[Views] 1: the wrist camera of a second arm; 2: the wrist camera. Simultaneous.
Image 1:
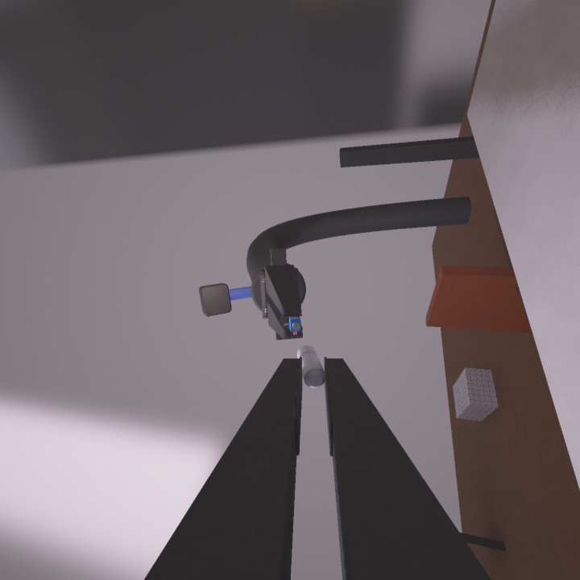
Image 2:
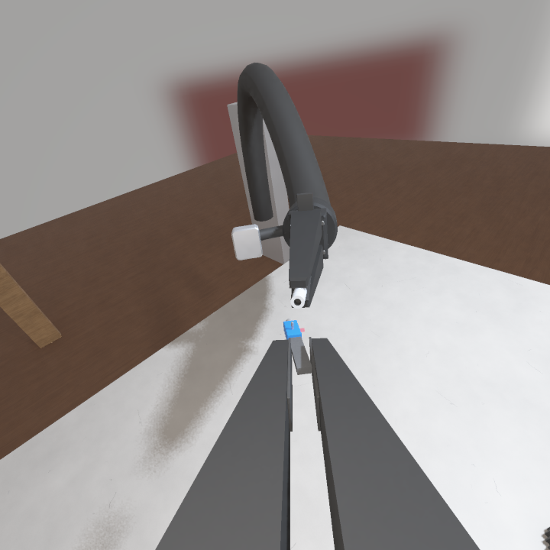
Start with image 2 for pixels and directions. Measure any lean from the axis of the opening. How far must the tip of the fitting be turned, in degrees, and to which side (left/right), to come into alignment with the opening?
15 degrees, right

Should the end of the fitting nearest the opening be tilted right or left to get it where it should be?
right
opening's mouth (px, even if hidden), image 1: [306, 354]
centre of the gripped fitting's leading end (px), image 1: [296, 326]
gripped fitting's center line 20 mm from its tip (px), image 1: [293, 322]
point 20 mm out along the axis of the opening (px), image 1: [301, 337]
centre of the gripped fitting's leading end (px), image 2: [289, 321]
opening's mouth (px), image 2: [297, 302]
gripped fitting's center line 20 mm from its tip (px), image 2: [294, 339]
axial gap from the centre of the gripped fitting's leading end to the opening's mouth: 32.9 mm
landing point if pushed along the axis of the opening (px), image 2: [295, 300]
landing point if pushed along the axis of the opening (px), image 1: [304, 351]
